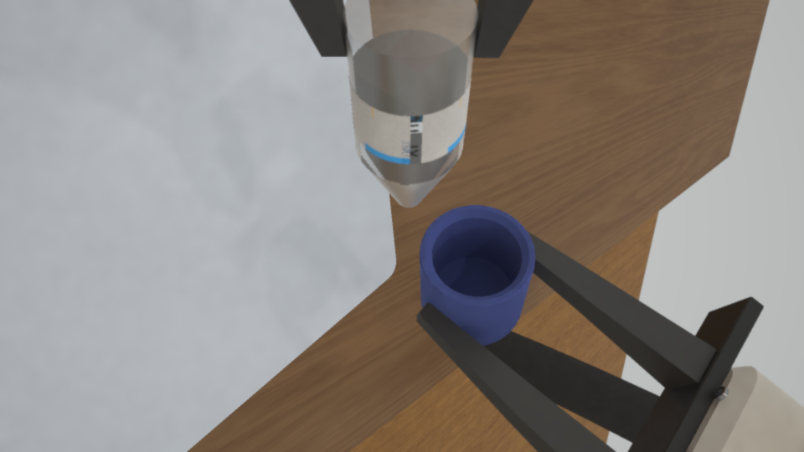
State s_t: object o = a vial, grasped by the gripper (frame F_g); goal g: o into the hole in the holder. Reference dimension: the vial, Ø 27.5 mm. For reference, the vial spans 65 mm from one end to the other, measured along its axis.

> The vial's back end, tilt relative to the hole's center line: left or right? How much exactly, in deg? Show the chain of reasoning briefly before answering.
Tip at [408, 198]
50 mm back along its center line: [410, 65]
If it were straight, that would be at [402, 73]
The difference has a component of 7.3 px right
At about 4.5 px/mm, that's 7.3 / 4.5 = 1.6 mm
Its back end leans asin(1.6 / 50) = 2° that way, so its tip points left
So: right, 2°

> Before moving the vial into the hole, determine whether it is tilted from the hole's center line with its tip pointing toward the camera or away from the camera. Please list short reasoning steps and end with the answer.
Tip at [408, 198]
50 mm back along its center line: [410, 65]
If it were straight, that would be at [402, 73]
The difference has a component of 8.2 px away from the camera
At about 3.33 px/mm, that's 8.2 / 3.33 = 2.5 mm
Its back end leans asin(2.5 / 50) = 3° that way, so its tip points toward the camera
So: toward

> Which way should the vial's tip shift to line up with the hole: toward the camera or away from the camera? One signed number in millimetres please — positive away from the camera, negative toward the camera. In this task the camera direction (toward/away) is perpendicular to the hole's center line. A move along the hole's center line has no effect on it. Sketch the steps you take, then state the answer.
Tip at [408, 198], hole at [477, 252]
Gap along the axis ≈ 24.0 mm
Pushed straight in, it lands at [410, 239]
Its miss has a component of 10.9 px away from the camera
Scale that way ≈ 2.79 px/mm
Offset = 10.9 / 2.79 = 3.9 mm
So: -3.9
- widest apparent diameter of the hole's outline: 91 px
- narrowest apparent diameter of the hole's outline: 79 px
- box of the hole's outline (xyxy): [431, 214, 522, 293]
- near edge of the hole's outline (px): [477, 293]
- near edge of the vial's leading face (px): [408, 207]
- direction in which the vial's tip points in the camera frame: [0.00, 0.55, 0.83]
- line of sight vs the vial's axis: 36°
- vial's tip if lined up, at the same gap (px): [482, 211]
